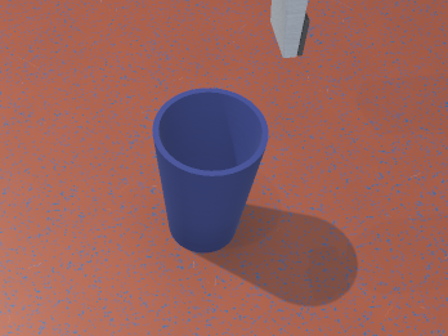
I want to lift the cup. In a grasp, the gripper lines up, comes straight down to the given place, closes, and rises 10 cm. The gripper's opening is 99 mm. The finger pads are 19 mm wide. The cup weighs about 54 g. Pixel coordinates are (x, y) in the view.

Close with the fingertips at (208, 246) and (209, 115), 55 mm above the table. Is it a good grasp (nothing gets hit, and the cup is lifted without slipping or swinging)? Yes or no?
Yes
